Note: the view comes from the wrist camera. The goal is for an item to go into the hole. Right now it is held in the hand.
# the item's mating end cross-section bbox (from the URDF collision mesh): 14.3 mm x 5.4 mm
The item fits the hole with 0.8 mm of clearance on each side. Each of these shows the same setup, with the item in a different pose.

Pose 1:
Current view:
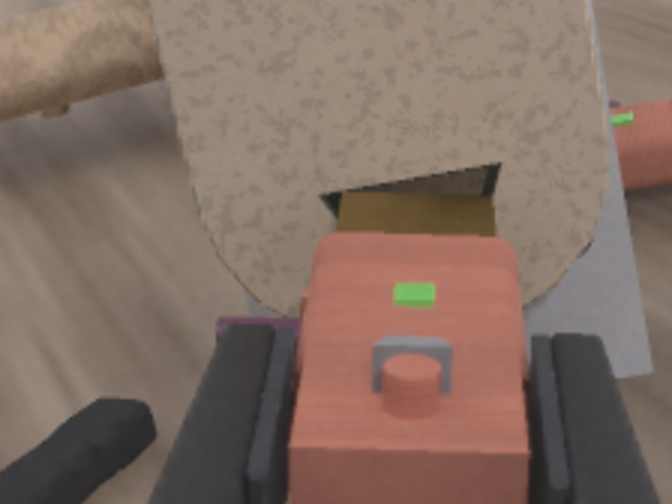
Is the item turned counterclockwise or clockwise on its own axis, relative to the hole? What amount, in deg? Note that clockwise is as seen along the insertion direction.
clockwise, 13°
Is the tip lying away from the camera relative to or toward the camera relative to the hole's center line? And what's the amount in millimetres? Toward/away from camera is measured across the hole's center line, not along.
0 mm
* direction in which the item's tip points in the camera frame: [-0.01, -0.30, 0.95]

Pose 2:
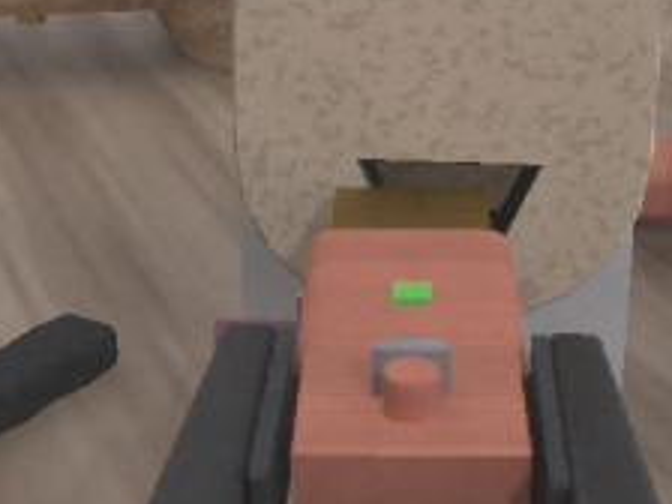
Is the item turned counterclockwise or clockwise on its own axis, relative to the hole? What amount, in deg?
counterclockwise, 1°
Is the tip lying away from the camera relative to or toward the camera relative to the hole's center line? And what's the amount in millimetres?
away, 1 mm
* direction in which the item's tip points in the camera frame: [-0.03, -0.32, 0.95]

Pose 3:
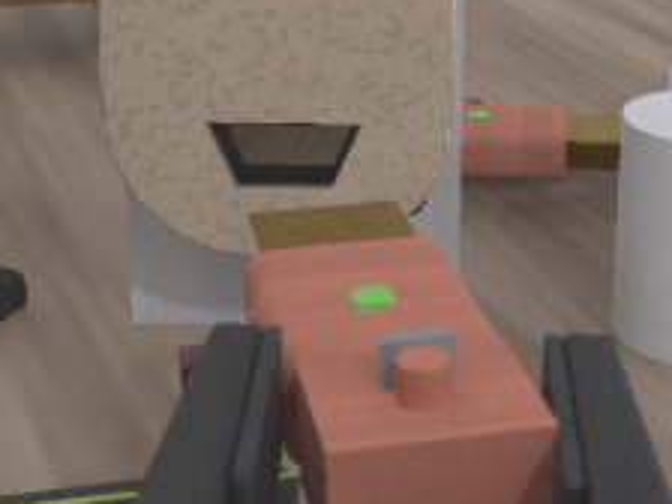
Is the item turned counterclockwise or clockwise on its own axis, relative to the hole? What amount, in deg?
counterclockwise, 2°
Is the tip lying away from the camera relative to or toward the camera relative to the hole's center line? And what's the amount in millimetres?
toward, 6 mm
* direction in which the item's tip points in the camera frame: [-0.22, -0.26, 0.94]

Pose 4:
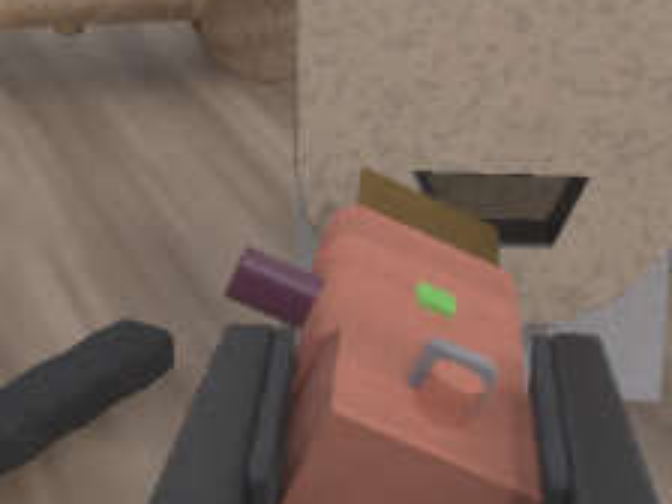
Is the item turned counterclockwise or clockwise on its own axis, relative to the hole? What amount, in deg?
clockwise, 24°
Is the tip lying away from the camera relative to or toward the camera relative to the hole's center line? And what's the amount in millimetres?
toward, 3 mm
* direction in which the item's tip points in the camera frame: [-0.01, -0.30, 0.95]
